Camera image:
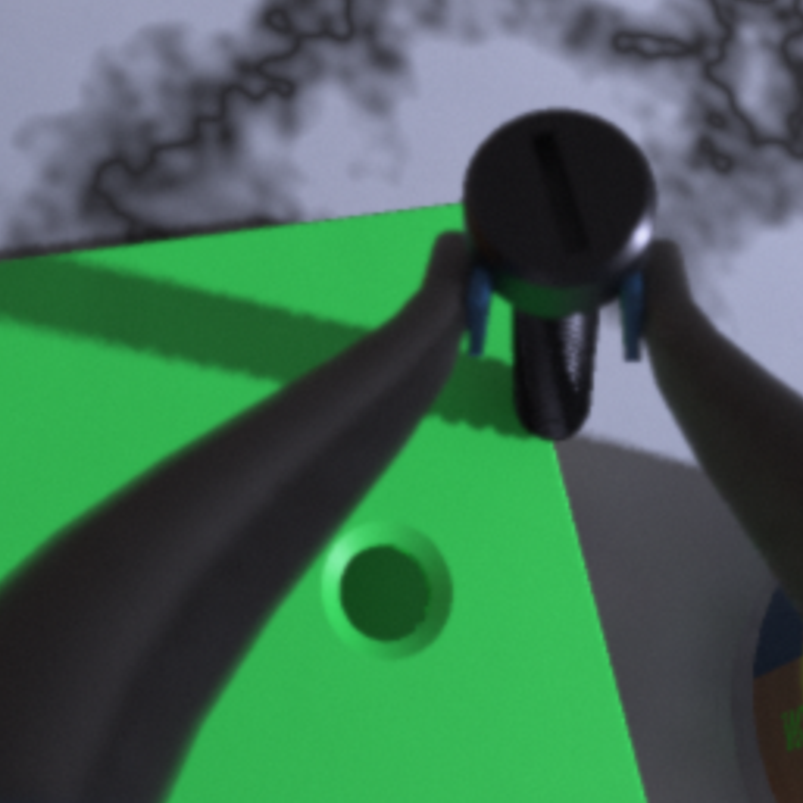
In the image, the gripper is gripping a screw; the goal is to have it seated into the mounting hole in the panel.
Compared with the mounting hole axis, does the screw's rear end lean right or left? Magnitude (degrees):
left, 18°
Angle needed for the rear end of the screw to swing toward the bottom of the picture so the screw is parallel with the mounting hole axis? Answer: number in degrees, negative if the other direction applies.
0
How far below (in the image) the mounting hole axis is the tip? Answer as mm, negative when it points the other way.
-18.5
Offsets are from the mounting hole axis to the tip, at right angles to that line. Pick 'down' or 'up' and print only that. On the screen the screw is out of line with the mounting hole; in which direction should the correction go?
down
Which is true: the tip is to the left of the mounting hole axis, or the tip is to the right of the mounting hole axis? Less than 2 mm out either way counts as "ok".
right
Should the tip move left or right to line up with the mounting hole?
left
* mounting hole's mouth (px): (387, 589)
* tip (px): (552, 404)
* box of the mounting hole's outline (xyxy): [341, 540, 433, 639]
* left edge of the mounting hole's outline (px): (341, 586)
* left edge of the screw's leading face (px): (513, 404)
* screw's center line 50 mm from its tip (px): (559, 198)
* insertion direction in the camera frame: [-0.28, 0.51, 0.81]
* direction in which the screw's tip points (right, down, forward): [0.02, 0.53, 0.85]
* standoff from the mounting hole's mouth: 1.2 mm
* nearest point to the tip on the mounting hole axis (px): (391, 586)
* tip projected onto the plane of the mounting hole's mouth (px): (548, 408)
